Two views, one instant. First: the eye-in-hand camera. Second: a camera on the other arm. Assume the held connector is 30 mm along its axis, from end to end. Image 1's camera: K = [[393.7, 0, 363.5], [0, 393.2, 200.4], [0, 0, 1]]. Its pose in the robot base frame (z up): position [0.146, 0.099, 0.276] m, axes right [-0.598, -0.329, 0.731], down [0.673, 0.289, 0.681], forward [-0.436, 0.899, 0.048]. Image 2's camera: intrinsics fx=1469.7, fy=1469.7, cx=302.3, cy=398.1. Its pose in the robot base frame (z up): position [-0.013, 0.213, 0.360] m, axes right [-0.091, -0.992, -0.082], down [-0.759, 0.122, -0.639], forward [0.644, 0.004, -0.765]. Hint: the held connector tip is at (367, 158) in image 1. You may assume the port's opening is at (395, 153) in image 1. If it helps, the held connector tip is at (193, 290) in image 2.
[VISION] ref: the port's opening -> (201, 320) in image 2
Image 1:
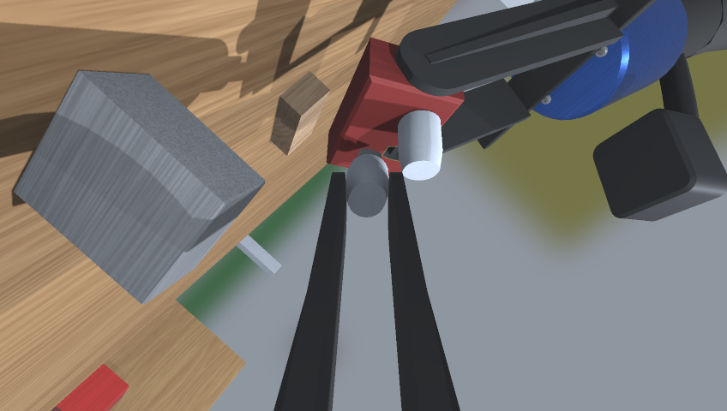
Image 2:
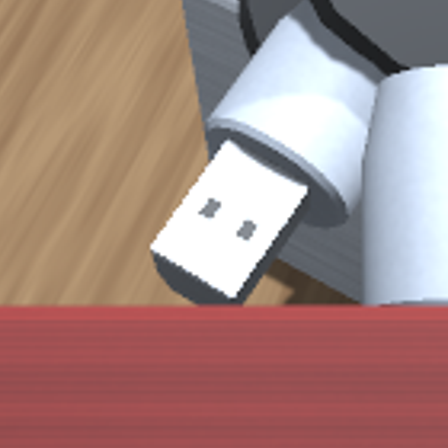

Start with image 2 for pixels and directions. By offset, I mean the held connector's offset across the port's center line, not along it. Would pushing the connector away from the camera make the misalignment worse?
Yes

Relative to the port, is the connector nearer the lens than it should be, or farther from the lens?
Farther

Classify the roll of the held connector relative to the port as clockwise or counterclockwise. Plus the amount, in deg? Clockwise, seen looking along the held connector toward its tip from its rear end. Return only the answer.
4° clockwise

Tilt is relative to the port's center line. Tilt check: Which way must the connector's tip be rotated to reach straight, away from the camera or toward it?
The tip must be rotated 9° away from the camera.

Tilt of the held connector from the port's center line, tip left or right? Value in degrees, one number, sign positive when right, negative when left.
-33

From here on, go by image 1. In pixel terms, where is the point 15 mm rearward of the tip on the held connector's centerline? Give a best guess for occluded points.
(367, 177)

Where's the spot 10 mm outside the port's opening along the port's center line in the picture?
(395, 177)

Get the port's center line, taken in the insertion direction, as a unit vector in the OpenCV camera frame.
[0.03, -0.90, 0.43]

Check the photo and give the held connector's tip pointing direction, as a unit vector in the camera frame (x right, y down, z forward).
[0.01, -0.50, 0.87]

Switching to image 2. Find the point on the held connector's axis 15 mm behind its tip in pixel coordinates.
(291, 151)

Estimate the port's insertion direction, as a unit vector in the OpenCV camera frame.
[0.00, 1.00, -0.08]

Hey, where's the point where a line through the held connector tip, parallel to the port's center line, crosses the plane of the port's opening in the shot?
(192, 337)

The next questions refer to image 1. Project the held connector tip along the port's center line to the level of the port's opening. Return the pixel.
(367, 149)
